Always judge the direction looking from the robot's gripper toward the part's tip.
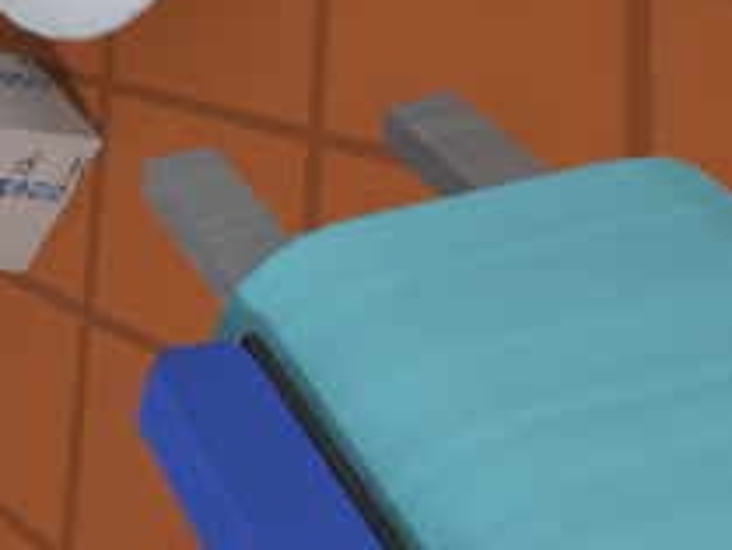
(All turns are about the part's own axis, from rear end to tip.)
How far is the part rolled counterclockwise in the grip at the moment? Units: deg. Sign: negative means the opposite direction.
10

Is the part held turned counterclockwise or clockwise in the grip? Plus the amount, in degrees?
Counterclockwise, 10 deg
